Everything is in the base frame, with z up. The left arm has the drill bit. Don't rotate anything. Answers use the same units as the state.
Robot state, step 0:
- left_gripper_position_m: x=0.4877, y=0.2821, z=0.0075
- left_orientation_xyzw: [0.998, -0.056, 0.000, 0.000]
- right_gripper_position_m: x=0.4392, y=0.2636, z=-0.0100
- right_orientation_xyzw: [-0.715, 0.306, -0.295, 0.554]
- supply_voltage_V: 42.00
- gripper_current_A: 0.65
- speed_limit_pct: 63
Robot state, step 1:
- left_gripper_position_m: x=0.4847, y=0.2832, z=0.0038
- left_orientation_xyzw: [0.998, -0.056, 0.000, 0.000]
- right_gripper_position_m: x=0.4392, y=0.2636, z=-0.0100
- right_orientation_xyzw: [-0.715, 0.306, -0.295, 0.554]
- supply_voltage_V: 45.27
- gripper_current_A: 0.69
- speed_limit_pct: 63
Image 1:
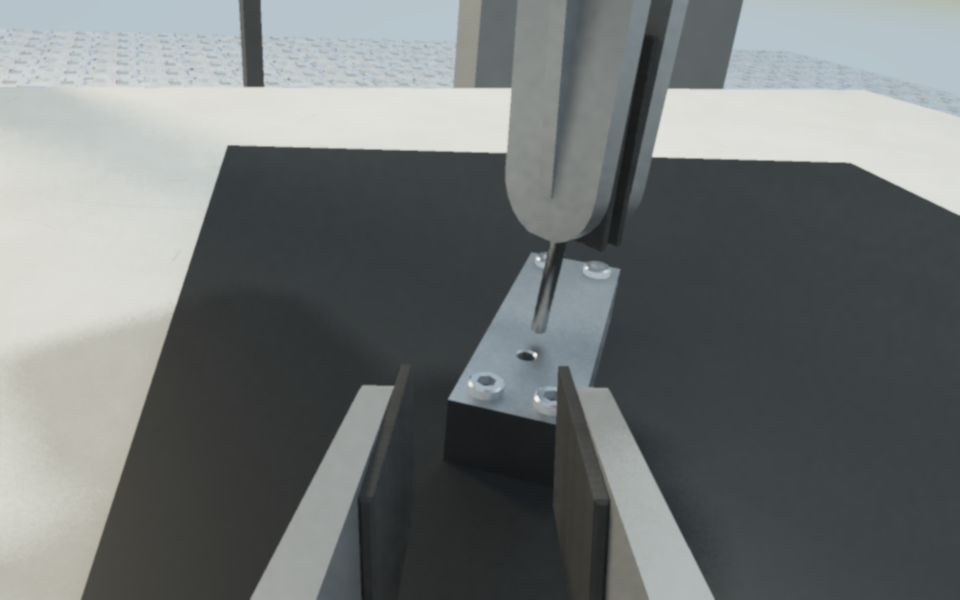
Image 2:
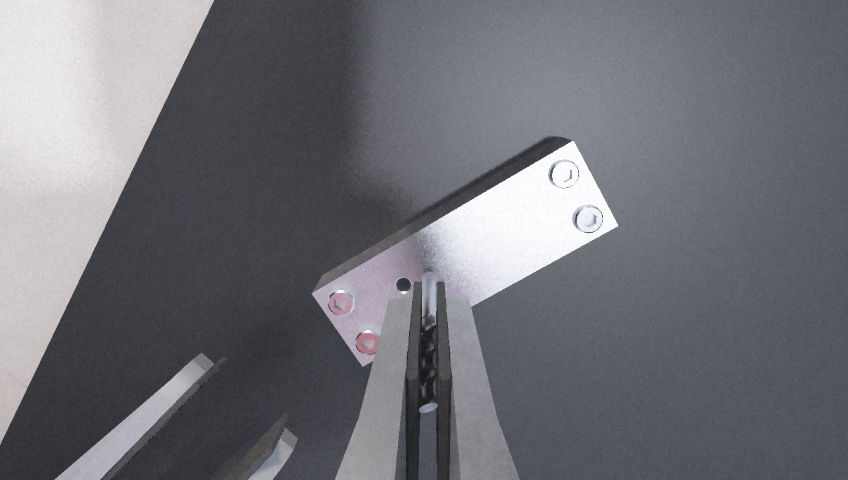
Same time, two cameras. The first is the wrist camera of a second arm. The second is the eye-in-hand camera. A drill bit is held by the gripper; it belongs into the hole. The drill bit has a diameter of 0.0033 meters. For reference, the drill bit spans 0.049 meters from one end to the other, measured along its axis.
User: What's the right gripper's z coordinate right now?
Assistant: -0.0100
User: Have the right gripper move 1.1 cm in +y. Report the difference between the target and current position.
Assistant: x=0.0000, y=0.0110, z=0.0000
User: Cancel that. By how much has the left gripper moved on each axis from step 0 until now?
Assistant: x=-0.0030, y=0.0011, z=-0.0037
